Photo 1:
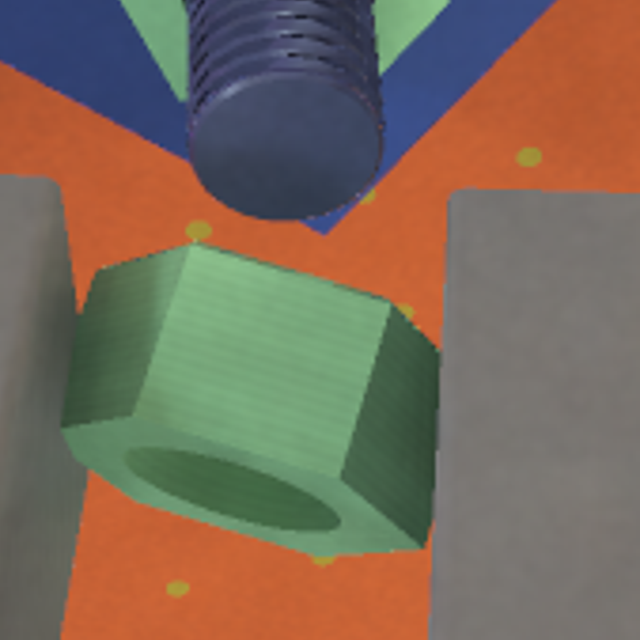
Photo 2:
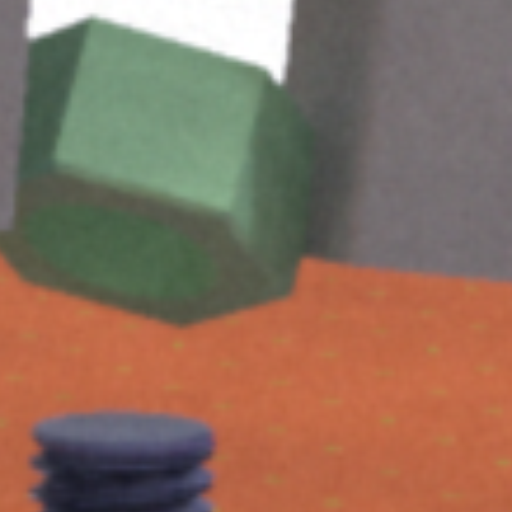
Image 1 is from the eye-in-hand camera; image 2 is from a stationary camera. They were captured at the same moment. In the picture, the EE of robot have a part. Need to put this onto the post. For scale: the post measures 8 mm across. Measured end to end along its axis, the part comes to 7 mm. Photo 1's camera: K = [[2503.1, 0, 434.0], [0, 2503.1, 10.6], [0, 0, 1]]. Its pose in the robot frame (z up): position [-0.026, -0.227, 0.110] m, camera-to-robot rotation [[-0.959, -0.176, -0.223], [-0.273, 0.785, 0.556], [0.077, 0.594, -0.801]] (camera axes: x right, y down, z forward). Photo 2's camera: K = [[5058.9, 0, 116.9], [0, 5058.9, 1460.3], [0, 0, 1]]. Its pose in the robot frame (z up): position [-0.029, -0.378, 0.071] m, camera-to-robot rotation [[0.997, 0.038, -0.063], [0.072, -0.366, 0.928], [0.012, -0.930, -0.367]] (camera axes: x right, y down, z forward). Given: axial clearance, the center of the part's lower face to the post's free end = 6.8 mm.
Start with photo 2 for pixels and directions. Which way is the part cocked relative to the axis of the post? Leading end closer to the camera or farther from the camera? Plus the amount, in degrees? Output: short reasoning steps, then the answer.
If it were straight, the part would be seen about 82° from end-on
It's seen about 113° from end-on
Its back end leans 113 - 82 = 31° farther from the camera, so its leading end points closer to the camera
Answer: 31° closer
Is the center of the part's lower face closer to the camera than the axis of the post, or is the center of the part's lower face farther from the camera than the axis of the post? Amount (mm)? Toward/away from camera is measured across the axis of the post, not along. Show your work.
Photo 2: leading end at [120, 251], post at [122, 426]
Photo 1: leading end at [285, 320], post at [286, 151]
Let g be the gap along the axis, d the offset away from photo 2's camera, and s the offset to the right in photo 2
s ≈ -0.2 mm
In photo 2 it looks 7.1 mm out along the axis: 0.98 g + 0.17 d = 7.1
In photo 1 it looks 6.3 mm out along the axis: 0.64 g + 0.75 d - 0.16 s = 6.3
Solving: g = 6.8 mm, d = 2.6 mm
Answer: 2.6 mm farther
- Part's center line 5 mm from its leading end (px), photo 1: [245, 444]
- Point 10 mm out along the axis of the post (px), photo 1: [295, 328]
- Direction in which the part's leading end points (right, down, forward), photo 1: [0.27, -0.87, 0.42]
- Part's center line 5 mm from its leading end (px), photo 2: [149, 142]
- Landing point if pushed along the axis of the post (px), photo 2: [118, 415]
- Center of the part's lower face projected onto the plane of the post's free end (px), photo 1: [280, 202]
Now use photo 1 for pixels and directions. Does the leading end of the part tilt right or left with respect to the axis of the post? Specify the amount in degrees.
19° right
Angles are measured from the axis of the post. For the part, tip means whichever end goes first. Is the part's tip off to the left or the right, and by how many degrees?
The right, 19°
